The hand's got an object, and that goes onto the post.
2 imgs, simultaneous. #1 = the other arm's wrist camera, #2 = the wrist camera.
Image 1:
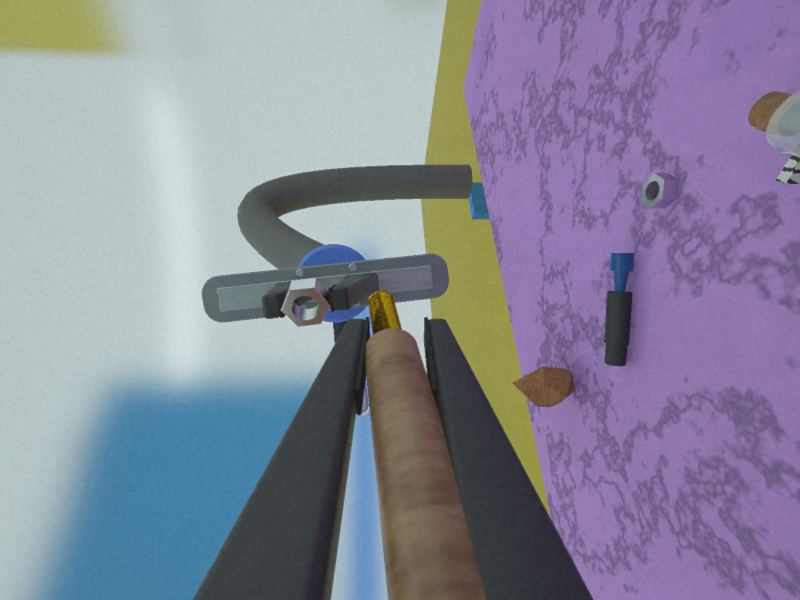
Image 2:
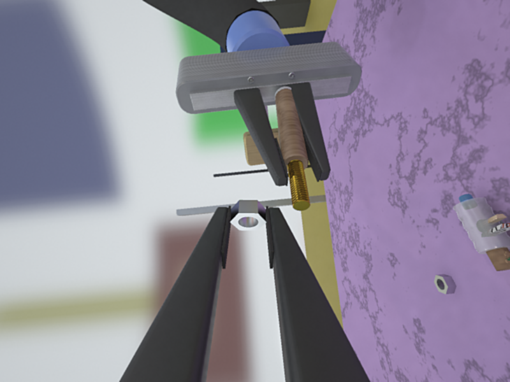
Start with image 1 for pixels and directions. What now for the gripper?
Shift the object 28 mm right and 3 mm towards the camera. Then push it straight on.
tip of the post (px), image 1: [381, 301]
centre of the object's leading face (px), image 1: [305, 308]
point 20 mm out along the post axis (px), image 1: [376, 278]
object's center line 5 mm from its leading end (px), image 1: [306, 301]
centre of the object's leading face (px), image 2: [248, 208]
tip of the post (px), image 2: [301, 206]
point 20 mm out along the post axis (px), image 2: [306, 239]
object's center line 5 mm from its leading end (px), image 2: [248, 216]
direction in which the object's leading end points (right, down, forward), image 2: [0.00, -0.77, 0.64]
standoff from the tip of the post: 2 mm
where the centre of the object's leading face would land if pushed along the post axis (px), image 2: [248, 205]
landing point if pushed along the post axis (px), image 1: [305, 311]

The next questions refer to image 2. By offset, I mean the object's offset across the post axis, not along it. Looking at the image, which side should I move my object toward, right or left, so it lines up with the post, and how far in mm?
Right, 28 mm

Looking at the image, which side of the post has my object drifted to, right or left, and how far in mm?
Left, 28 mm
